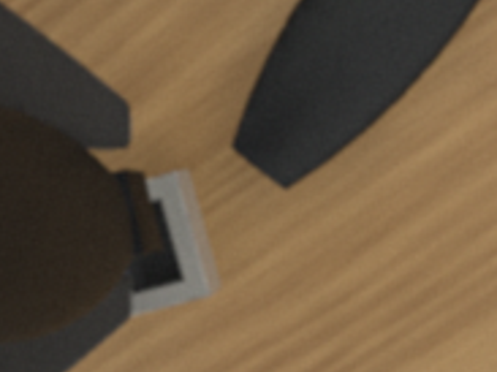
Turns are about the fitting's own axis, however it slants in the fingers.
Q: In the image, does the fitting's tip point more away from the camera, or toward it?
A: away
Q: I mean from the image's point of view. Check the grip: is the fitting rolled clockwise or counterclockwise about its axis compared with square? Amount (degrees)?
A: 14° counterclockwise
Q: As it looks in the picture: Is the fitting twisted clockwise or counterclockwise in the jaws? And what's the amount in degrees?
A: 14° counterclockwise
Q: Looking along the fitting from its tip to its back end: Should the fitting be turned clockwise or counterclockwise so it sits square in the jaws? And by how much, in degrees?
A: 14° counterclockwise
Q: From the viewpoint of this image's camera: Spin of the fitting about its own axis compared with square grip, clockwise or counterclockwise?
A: counterclockwise
